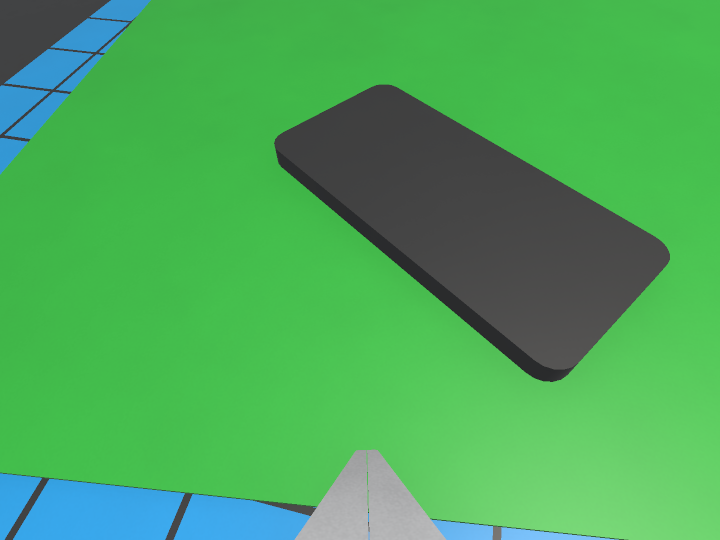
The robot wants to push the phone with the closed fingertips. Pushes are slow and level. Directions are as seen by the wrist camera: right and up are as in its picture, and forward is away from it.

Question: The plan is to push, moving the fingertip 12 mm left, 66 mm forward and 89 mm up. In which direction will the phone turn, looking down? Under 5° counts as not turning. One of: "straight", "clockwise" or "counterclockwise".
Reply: clockwise
